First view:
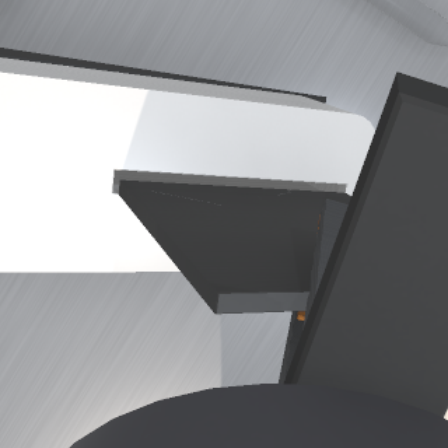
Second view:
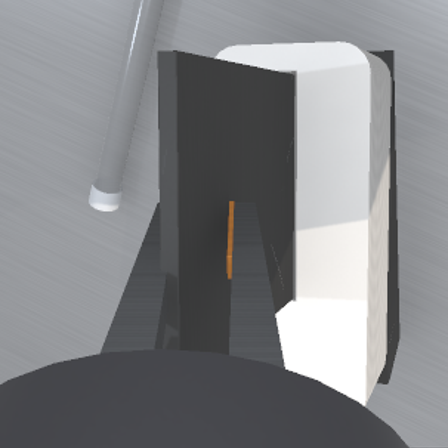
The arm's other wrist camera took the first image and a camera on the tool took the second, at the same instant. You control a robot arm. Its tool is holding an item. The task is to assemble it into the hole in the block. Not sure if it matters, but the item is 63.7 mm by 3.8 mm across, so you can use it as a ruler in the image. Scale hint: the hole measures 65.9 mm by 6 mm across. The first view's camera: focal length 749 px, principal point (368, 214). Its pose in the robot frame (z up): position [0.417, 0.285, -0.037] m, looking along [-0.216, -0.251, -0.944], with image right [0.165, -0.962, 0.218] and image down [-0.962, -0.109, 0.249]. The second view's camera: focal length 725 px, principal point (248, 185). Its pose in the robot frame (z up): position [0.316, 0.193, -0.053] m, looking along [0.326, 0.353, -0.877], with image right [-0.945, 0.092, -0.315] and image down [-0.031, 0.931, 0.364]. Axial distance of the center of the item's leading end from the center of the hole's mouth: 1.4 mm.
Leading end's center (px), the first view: (240, 193)
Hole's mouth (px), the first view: (239, 188)
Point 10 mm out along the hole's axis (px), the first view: (251, 197)
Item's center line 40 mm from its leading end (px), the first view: (299, 236)
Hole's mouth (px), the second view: (285, 187)
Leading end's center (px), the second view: (287, 187)
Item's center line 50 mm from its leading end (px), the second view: (224, 208)
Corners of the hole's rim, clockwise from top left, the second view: (276, 71), (296, 71), (295, 300), (275, 299)
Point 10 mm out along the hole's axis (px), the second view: (275, 190)
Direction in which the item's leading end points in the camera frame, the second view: [0.33, -0.09, 0.94]
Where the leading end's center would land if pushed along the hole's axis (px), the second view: (289, 187)
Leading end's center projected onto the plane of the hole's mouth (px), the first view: (238, 192)

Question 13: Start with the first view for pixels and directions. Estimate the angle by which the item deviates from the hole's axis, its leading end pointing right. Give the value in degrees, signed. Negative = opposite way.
0

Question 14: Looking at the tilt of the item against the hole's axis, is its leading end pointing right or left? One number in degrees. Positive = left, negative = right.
0

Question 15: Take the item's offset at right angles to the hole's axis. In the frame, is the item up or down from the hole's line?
It's down from the line in the frame.

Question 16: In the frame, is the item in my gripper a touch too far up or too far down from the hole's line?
down

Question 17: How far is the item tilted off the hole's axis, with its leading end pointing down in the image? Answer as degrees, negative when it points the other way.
0
